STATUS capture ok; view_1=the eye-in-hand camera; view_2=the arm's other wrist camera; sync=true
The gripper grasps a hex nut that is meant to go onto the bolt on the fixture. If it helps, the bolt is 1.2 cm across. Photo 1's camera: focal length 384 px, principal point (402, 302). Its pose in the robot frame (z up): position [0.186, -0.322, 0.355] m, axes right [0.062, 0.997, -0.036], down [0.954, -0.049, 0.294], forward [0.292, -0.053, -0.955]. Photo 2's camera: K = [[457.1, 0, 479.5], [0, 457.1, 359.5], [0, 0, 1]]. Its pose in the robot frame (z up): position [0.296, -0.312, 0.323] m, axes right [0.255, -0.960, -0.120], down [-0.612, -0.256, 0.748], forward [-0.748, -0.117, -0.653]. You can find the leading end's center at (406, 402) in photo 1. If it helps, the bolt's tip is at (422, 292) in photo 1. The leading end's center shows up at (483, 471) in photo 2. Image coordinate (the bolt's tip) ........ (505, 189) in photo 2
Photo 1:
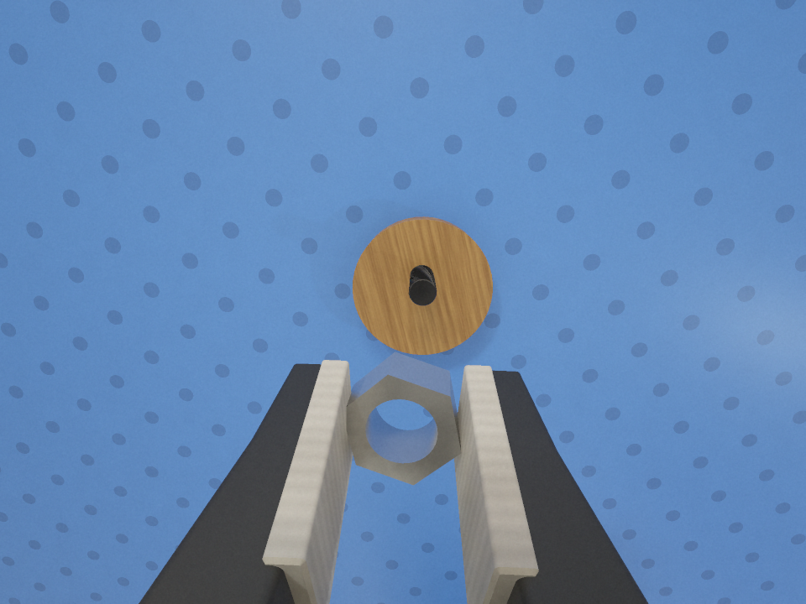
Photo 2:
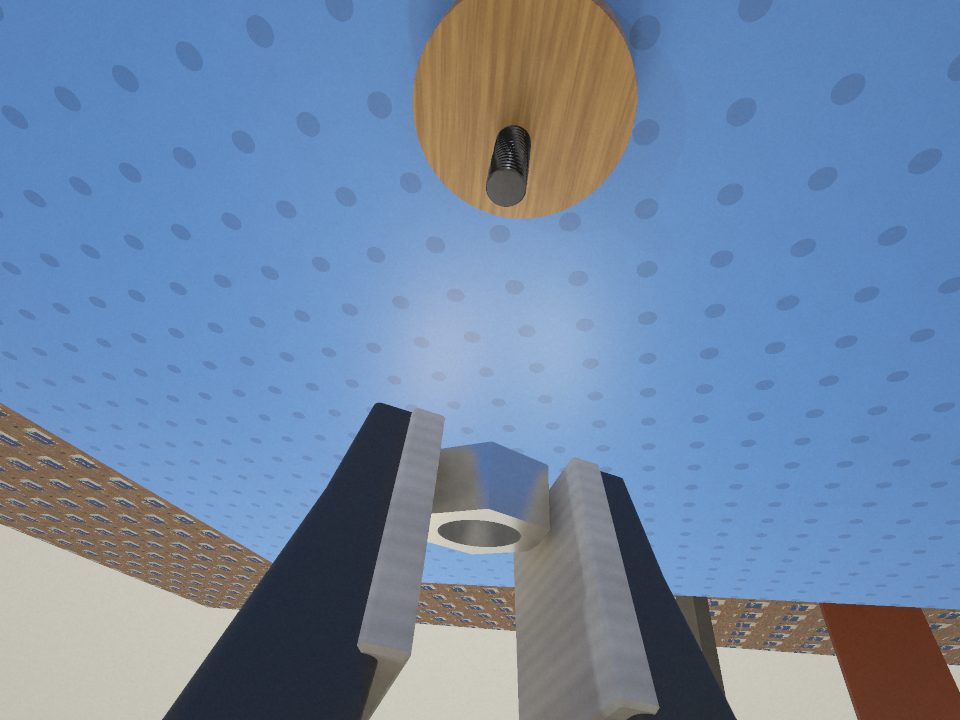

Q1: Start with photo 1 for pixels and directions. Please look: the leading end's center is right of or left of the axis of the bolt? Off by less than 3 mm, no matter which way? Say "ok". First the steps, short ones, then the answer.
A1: Leading end at (406, 402), bolt at (422, 292)
Gap along the axis ≈ 86.8 mm
Pushed straight on, it lands at (412, 288)
Its miss has a component of 10.5 px left
Scale that way ≈ 2.4 px/mm
Offset = 10.5 / 2.4 = 4.4 mm
So: Left
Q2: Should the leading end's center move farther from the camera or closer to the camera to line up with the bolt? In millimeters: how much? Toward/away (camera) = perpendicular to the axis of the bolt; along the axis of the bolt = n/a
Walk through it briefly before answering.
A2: Photo 1: leading end at (406, 402), bolt at (422, 292)
Photo 2: leading end at (483, 471), bolt at (505, 189)
Let g be the gap along the axis, d the offset away from photo 1's camera, and s the offset to the right in photo 1
s ≈ -4.4 mm
In photo 1 it looks 21.7 mm out along the axis: 0.27 g + 0.96 d + 0.05 s = 21.7
In photo 2 it looks 43.7 mm out along the axis: 0.48 g - 0.86 d - 0.17 s = 43.7
Solving: g = 86.7 mm, d = -1.6 mm
So: Farther, 1.6 mm
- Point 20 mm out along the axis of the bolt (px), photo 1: (423, 307)
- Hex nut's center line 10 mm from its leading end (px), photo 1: (401, 431)
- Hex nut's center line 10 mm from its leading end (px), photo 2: (479, 533)
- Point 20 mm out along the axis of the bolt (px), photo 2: (499, 228)
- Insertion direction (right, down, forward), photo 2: [0.12, -0.75, 0.65]
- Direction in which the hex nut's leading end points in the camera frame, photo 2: [0.07, -0.78, 0.62]
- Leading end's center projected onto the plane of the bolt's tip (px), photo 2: (517, 199)
